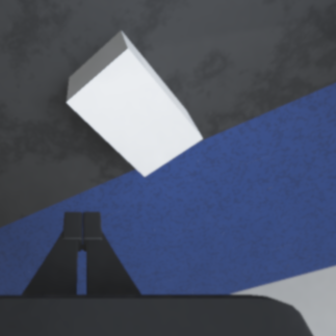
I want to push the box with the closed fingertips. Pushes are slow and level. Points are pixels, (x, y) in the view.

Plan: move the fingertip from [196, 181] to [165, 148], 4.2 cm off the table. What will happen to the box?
It slides along with almost no turn.
